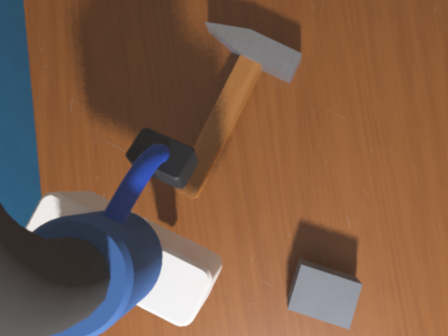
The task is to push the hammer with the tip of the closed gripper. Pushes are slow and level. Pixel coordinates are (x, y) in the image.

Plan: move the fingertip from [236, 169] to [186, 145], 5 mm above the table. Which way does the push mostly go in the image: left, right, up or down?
left

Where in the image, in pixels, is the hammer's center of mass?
[256, 58]

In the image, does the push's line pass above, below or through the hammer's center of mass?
Below it

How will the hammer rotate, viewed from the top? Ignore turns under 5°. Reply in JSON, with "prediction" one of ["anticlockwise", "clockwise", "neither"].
{"prediction": "clockwise"}
